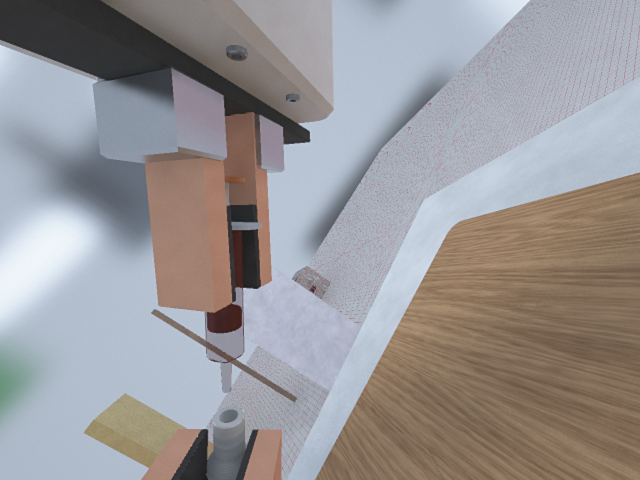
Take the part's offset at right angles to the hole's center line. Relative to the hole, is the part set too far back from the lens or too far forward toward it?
Too far back from the lens, 3.5 mm.
